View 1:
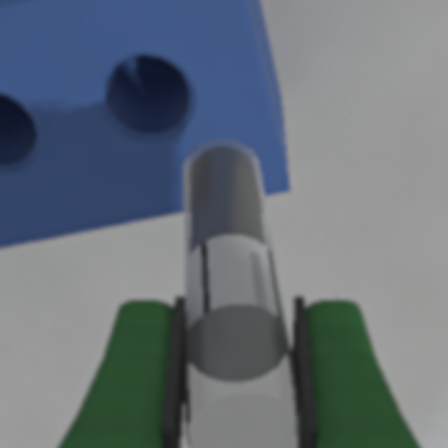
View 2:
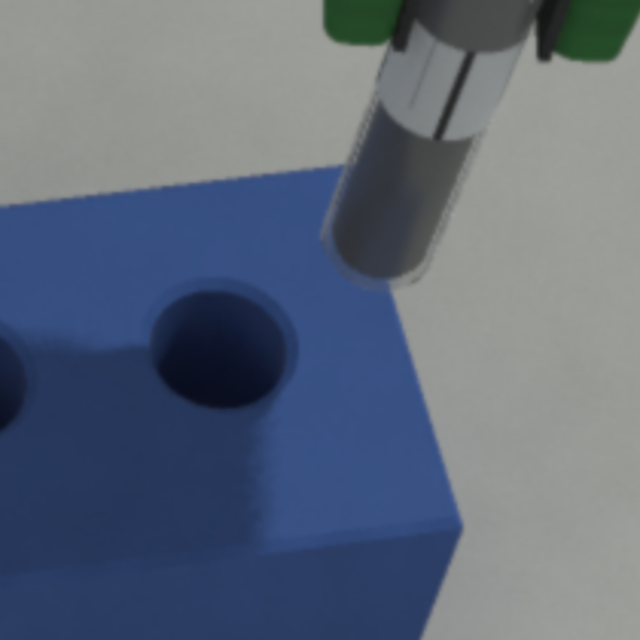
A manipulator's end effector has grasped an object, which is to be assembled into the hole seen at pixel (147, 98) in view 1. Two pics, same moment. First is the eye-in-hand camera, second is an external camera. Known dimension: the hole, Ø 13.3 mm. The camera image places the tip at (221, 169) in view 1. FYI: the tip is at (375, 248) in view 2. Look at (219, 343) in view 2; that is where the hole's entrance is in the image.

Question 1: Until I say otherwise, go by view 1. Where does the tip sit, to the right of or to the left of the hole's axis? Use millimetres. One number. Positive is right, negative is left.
11.8
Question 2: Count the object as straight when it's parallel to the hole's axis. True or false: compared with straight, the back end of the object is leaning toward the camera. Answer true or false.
true
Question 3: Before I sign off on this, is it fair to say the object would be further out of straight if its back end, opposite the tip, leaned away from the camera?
No
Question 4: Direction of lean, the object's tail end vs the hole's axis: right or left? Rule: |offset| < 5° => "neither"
neither
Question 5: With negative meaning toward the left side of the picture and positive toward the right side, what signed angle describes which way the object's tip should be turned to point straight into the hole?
+3°
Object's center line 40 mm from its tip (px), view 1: (239, 373)
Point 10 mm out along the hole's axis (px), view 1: (140, 129)
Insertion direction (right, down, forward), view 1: [0.00, -0.62, 0.79]
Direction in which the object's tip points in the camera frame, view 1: [-0.06, -0.59, 0.80]
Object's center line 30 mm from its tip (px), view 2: (454, 46)
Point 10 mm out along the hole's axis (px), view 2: (231, 288)
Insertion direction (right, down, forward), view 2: [-0.01, 0.59, 0.81]
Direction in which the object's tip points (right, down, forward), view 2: [-0.07, 0.61, 0.79]
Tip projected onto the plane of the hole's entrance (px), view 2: (342, 360)
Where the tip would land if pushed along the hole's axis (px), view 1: (223, 103)
